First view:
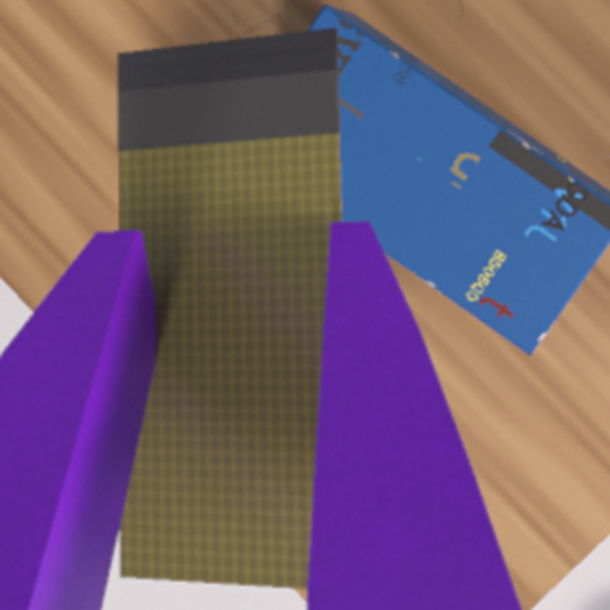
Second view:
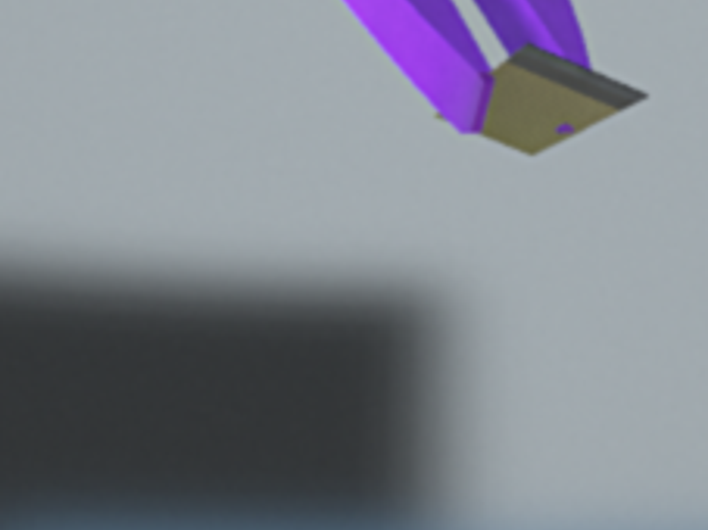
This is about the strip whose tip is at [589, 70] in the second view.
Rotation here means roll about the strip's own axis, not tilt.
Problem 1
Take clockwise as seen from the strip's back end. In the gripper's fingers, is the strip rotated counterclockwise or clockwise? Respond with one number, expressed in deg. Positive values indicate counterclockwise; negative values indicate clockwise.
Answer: 22
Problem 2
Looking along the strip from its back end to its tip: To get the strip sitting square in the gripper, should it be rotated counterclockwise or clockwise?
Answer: clockwise
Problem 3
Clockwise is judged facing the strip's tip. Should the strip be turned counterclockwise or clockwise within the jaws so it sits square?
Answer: counterclockwise
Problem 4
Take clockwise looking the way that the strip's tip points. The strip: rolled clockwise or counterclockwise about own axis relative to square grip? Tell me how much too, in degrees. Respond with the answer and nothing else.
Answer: counterclockwise, 22°
